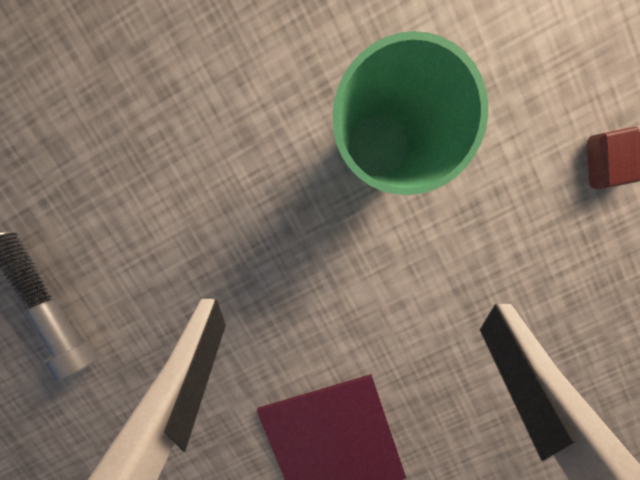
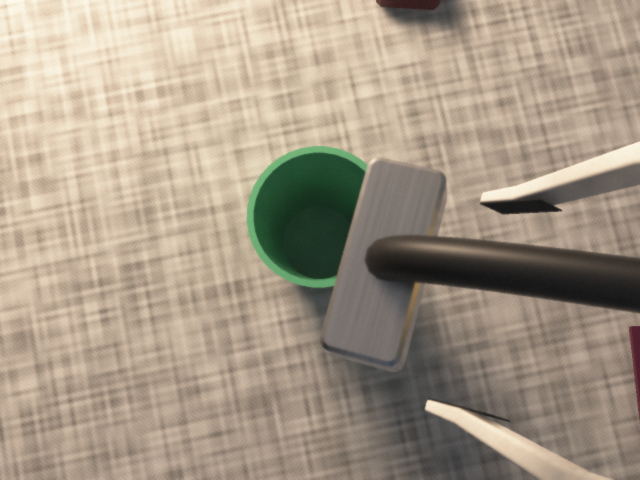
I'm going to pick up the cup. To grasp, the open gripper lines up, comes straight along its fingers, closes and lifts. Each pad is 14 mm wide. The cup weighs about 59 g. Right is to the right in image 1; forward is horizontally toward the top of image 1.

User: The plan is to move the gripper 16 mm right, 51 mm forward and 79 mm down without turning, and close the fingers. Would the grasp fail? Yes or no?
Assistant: Yes

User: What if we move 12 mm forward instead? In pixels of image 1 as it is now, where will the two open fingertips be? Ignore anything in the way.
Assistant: (220, 279) and (490, 283)

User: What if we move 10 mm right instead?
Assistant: (252, 313) and (517, 318)

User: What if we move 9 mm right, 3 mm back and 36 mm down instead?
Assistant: (269, 287) and (461, 290)

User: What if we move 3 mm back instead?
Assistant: (222, 320) and (485, 325)

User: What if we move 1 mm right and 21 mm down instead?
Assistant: (241, 291) and (458, 295)

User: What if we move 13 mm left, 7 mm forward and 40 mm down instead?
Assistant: (223, 263) and (410, 266)

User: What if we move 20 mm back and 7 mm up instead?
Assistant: (217, 381) and (493, 386)
